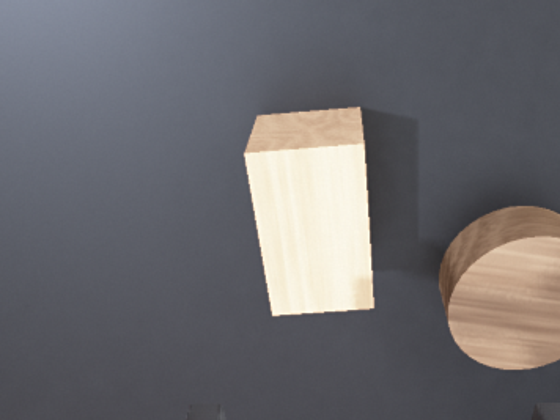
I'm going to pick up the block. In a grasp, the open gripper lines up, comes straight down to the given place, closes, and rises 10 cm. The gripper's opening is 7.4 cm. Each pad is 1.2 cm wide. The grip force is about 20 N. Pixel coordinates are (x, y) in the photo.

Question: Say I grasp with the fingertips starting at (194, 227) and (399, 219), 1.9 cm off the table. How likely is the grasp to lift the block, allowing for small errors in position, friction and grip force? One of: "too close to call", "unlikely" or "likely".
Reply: likely
